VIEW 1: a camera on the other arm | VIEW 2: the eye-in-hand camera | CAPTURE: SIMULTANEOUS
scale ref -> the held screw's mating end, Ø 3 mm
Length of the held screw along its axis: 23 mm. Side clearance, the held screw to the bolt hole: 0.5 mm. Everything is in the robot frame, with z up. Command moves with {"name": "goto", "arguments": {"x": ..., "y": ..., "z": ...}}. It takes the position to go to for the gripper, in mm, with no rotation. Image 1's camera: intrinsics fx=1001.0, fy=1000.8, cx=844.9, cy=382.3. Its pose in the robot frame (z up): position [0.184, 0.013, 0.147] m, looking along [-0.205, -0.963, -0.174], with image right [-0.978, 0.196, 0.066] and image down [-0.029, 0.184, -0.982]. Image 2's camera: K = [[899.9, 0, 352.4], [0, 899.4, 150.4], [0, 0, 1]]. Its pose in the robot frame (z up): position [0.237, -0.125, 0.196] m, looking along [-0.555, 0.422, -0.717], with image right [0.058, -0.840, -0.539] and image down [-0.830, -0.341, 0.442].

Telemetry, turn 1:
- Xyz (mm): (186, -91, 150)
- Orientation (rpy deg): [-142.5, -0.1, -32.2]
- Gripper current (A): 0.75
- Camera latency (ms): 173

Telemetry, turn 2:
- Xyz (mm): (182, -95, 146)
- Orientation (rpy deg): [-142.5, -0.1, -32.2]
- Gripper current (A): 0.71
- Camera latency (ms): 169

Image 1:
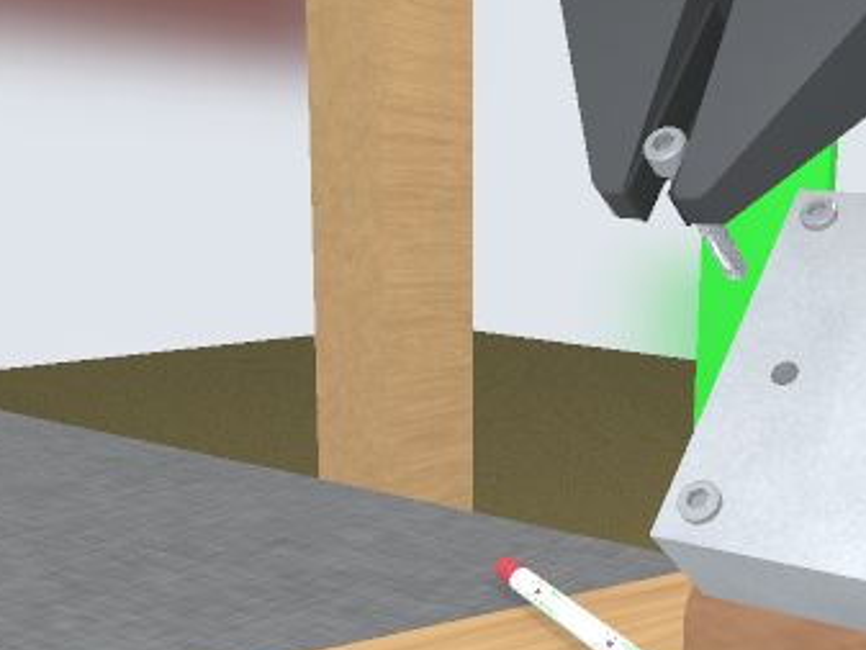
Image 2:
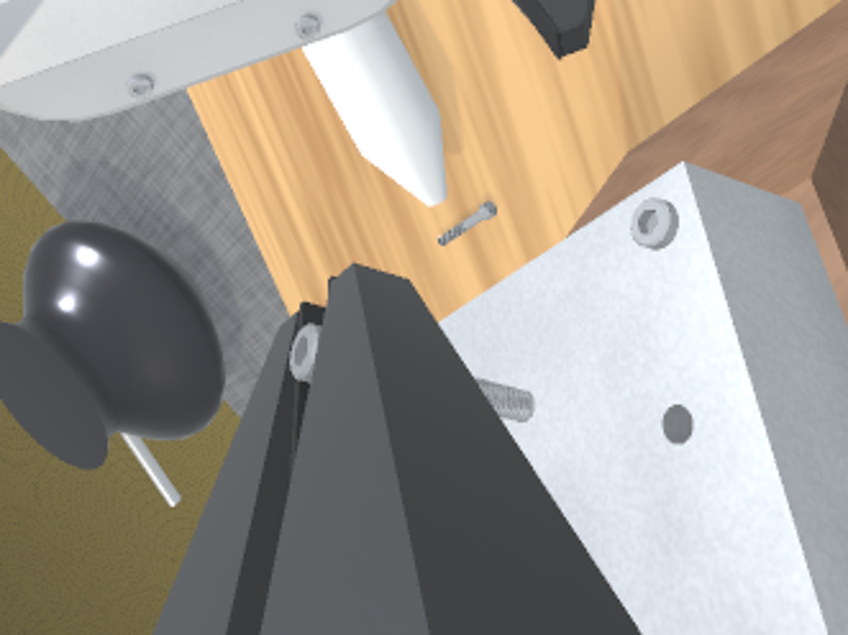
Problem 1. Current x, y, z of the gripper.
(182, -95, 146)
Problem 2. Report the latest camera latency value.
169 ms
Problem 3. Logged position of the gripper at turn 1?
(186, -91, 150)
